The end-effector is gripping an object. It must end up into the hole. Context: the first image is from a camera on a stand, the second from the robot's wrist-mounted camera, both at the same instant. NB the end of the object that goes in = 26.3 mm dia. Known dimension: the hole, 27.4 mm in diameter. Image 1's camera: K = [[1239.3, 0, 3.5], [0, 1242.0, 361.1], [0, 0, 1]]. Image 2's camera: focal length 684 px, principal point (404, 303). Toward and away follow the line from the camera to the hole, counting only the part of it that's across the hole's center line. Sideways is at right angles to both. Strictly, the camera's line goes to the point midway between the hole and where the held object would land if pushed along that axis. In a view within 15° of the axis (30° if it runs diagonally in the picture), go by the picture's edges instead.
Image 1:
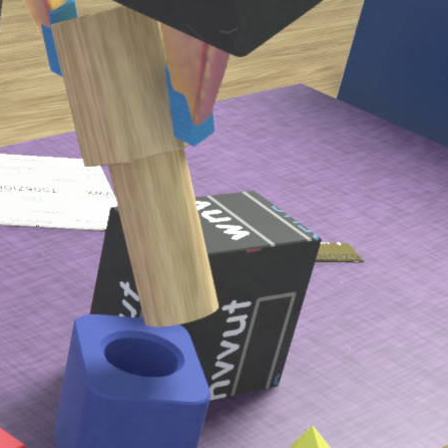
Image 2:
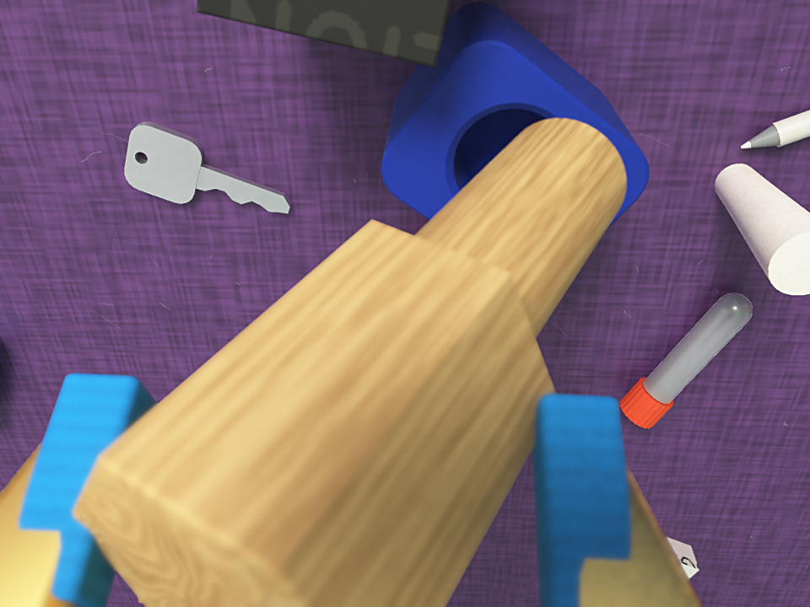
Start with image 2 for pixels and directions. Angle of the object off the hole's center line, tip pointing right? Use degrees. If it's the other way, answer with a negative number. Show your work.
Tip at (563, 178)
50 mm back along its center line: (454, 310)
If it were straight, that would be at (611, 310)
The difference has a component of 152.5 px left
At about 6.57 px/mm, that's 152.5 / 6.57 = 23.2 mm
Its rear end leans asin(23.2 / 50) = 28° that way, so its tip points right
Final answer: 28
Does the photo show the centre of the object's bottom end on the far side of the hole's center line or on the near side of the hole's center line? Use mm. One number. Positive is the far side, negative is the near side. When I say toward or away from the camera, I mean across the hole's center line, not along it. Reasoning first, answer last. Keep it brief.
Image 2: tip at (563, 178), hole at (510, 167)
Image 1: tip at (181, 314), hole at (142, 353)
Let g be the gap along the axis, d the offset away from image 2's camera, and s the offset to the right in image 2
s ≈ 10.3 mm
In image 2 it looks 4.7 mm out along the axis: 0.38 g + 0.92 d - 0.07 s = 4.7
In image 1 it looks 16.3 mm out along the axis: 0.86 g - 0.48 d - 0.16 s = 16.3
Solving: g = 19.6 mm, d = -2.2 mm
Final answer: -2.2
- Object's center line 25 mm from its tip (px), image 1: (166, 245)
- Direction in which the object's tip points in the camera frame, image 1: [0.25, 0.94, 0.24]
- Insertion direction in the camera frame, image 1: [-0.13, 0.84, 0.53]
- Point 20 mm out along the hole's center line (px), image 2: (518, 203)
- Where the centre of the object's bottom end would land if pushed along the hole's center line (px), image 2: (551, 145)
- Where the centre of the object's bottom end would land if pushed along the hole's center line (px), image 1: (170, 361)
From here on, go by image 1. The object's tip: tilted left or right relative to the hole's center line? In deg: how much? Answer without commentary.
25° right
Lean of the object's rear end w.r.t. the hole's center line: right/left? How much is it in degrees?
25° left
